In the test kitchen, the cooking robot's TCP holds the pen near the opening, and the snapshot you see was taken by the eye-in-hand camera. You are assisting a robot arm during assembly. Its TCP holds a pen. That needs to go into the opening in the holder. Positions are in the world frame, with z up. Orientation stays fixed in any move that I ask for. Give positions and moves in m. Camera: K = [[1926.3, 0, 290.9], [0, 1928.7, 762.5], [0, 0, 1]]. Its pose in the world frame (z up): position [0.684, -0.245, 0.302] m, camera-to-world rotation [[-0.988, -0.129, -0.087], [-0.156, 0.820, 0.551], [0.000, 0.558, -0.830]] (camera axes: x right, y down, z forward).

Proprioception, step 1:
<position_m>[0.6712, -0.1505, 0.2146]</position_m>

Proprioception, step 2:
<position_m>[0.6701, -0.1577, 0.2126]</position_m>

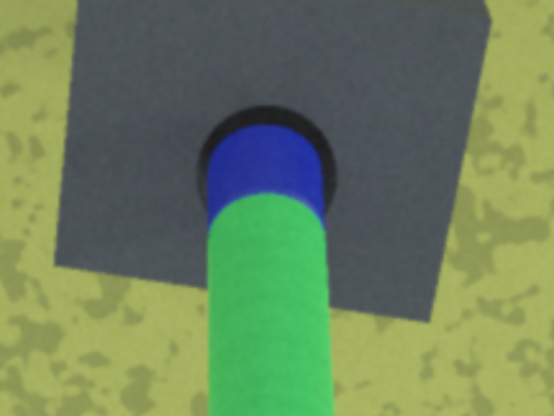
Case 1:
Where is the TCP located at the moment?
[0.6701, -0.1577, 0.2126]

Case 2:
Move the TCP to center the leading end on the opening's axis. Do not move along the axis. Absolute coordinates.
[0.6696, -0.1560, 0.2126]

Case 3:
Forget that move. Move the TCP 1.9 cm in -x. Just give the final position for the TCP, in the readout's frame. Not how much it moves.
[0.6511, -0.1577, 0.2126]

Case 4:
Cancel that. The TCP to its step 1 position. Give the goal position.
[0.6712, -0.1505, 0.2146]
